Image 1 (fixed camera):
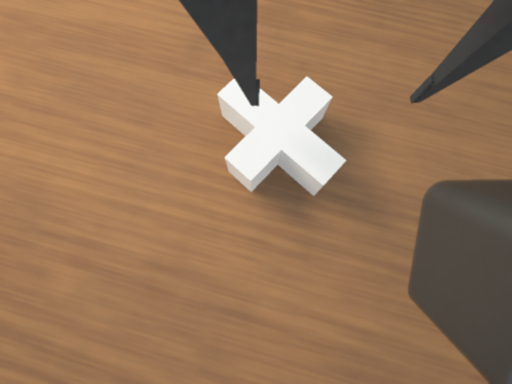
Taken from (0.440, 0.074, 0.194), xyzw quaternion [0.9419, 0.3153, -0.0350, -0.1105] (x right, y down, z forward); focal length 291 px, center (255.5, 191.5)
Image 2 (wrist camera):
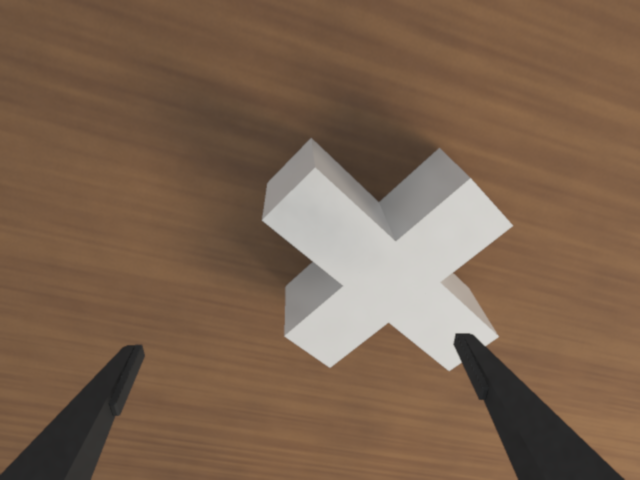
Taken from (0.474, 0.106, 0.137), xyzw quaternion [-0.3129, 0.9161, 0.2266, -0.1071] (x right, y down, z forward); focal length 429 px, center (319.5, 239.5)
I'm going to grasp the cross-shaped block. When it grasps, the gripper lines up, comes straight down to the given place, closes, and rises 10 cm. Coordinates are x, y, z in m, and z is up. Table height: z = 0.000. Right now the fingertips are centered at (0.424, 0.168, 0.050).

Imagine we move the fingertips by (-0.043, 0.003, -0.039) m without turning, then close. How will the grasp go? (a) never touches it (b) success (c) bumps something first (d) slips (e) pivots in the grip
d

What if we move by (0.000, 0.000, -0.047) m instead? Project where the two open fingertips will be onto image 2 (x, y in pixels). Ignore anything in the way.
(183, 257) and (412, 251)

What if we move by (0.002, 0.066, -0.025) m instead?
(75, 408) and (301, 398)
